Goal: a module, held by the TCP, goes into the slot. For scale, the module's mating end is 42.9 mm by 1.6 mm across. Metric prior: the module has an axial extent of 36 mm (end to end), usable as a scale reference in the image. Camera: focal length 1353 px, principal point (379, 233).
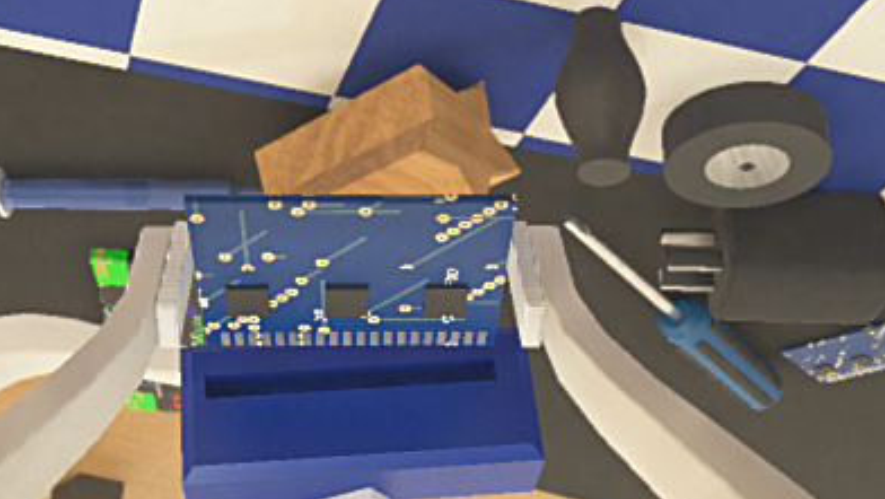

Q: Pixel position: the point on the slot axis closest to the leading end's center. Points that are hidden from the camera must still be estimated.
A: (352, 355)
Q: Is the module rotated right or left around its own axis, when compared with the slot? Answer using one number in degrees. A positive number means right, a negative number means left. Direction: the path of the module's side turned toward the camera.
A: -4
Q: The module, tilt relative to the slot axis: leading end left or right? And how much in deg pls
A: right, 1 degree
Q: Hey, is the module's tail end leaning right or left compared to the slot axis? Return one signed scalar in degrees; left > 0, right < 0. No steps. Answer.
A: 1
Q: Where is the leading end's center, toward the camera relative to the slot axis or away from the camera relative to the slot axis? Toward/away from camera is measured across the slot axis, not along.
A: away
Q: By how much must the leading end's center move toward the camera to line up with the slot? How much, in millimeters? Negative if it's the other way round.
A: 2.3
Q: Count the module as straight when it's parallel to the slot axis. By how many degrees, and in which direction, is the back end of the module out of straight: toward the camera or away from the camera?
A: 5°, away from the camera
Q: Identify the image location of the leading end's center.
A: (351, 341)
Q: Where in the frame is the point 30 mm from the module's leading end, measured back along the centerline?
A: (350, 223)
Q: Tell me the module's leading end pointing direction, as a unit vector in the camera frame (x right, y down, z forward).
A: [-0.02, 0.58, 0.81]
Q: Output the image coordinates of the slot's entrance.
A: (351, 378)
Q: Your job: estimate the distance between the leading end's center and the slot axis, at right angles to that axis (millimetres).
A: 2.3 mm
